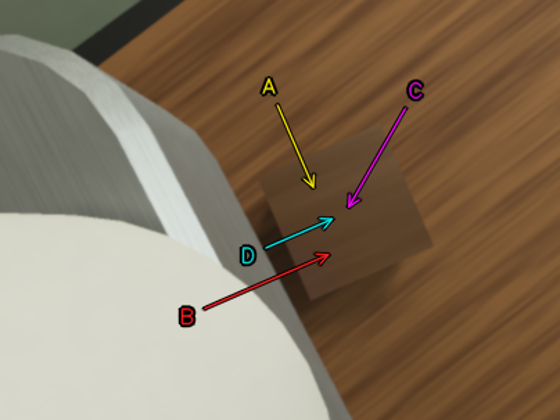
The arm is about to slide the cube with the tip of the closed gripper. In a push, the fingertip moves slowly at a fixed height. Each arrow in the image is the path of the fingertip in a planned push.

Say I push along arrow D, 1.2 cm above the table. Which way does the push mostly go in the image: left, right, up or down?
right

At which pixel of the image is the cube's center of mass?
(345, 213)

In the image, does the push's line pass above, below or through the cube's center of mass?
Through it

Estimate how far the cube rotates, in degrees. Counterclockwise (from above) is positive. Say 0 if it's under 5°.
0
